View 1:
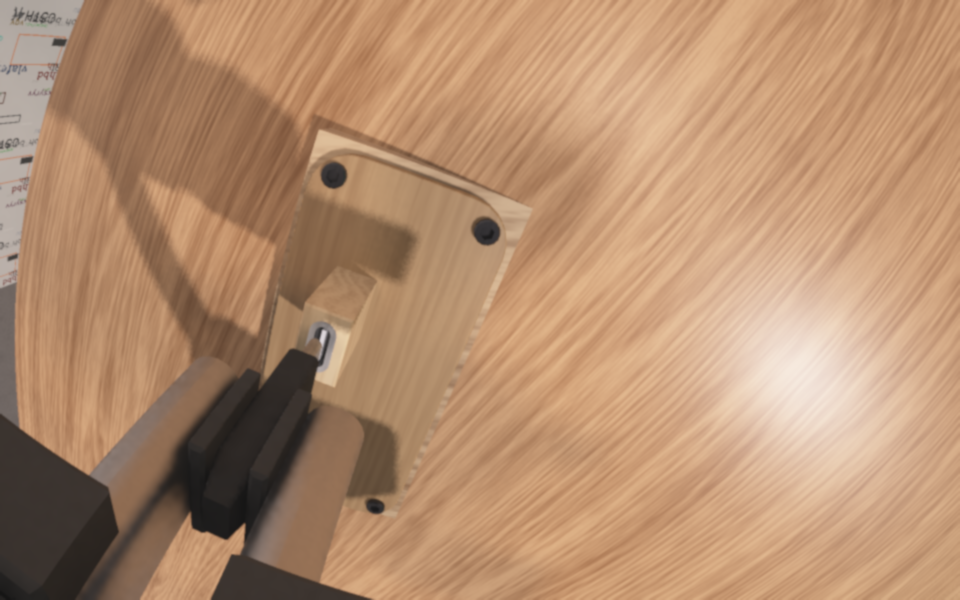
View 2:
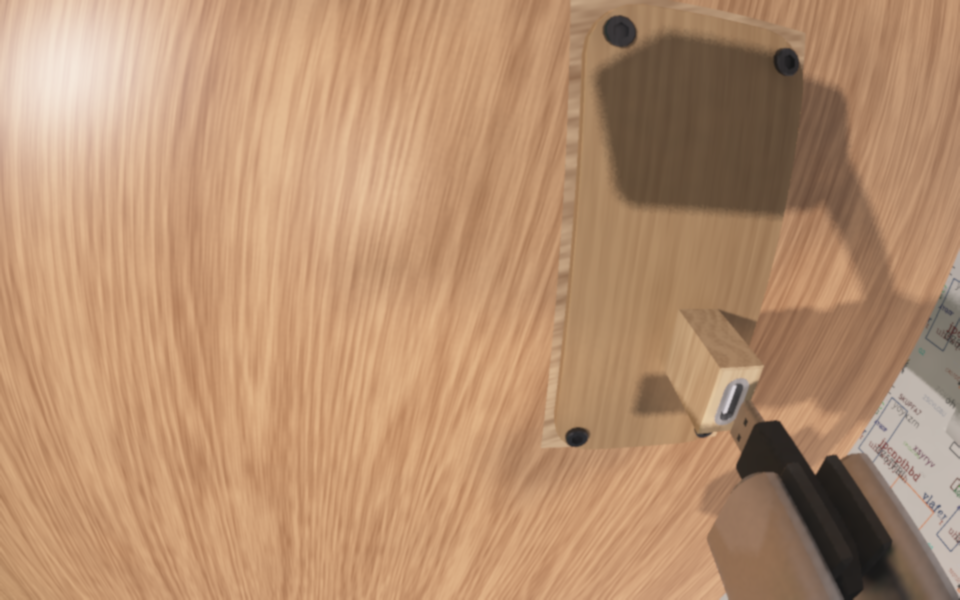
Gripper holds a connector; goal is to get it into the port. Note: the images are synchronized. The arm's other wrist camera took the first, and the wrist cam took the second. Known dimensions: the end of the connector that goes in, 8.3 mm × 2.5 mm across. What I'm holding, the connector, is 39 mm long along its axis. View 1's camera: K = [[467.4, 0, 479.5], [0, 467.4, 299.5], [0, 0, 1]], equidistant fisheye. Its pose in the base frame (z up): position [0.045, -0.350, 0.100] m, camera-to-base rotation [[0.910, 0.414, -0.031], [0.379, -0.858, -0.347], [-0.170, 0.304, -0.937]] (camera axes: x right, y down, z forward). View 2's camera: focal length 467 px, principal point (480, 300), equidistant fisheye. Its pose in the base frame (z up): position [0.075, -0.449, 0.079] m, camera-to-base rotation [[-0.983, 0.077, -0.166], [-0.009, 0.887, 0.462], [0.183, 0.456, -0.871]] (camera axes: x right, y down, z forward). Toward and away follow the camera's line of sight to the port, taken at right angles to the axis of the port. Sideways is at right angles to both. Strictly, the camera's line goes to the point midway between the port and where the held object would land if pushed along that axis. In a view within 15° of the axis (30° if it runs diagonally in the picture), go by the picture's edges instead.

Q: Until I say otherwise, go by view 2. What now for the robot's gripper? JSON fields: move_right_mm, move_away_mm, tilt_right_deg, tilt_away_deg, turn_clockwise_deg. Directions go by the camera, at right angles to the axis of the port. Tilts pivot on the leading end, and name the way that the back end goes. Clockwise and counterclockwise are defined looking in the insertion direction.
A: {"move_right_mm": 0.0, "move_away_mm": -0.1, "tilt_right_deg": 0, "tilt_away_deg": 0, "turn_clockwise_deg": 0}
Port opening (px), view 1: (319, 347)
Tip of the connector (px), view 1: (312, 357)
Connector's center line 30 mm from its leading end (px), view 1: (243, 469)
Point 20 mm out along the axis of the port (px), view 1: (280, 408)
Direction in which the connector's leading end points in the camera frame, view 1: [0.00, -0.37, 0.93]
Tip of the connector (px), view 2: (740, 417)
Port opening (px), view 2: (731, 402)
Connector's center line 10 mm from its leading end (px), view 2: (764, 456)
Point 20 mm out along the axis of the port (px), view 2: (779, 482)
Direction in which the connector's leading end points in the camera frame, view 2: [0.00, -0.46, 0.89]
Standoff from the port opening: 4 mm
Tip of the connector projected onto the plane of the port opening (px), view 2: (731, 402)
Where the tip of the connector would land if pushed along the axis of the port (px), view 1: (319, 346)
